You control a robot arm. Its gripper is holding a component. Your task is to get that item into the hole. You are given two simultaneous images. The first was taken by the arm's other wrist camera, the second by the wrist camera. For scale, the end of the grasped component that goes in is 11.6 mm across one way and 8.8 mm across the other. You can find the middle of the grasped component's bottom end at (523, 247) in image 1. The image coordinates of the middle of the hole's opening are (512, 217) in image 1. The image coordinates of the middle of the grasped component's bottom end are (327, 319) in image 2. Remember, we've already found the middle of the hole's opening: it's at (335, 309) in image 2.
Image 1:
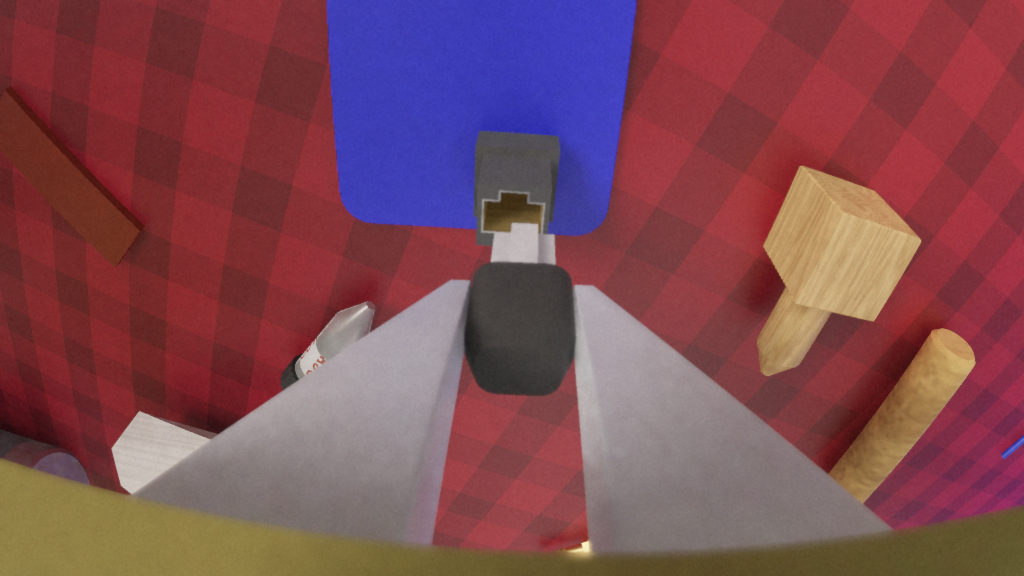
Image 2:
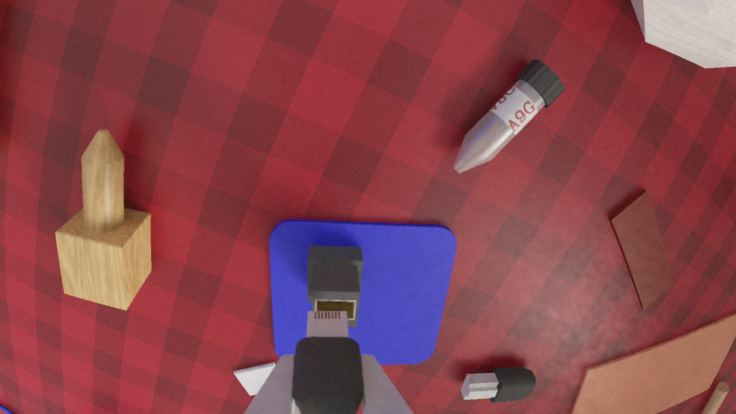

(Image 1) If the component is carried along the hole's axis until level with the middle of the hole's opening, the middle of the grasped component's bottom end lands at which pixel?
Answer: (524, 228)
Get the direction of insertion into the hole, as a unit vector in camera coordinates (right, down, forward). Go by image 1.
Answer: [0.04, -0.58, 0.81]
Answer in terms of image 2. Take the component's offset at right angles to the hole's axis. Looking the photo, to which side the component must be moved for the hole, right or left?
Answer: Right
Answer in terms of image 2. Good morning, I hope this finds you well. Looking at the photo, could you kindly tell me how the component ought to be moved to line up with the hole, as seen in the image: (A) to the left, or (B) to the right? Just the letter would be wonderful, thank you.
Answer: B
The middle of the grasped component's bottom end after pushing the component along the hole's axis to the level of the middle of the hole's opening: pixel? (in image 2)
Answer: (327, 304)
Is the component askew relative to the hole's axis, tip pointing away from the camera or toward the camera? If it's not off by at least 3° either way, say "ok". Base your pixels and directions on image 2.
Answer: ok
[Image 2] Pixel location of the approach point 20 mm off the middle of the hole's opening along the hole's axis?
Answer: (336, 352)
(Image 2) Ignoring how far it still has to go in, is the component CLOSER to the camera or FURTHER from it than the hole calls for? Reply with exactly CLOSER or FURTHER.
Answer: CLOSER
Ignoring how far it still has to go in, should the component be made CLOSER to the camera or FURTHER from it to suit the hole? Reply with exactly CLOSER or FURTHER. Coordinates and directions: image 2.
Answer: FURTHER
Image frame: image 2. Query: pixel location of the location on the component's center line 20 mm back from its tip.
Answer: (327, 365)
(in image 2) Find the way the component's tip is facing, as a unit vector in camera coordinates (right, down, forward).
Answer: [-0.08, -0.40, 0.91]
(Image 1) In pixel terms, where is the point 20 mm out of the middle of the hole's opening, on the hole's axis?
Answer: (508, 271)
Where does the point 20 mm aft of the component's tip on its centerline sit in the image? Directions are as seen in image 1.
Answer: (521, 308)
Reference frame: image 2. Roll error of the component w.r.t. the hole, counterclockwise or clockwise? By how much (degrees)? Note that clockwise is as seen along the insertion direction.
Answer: 1.7° counterclockwise
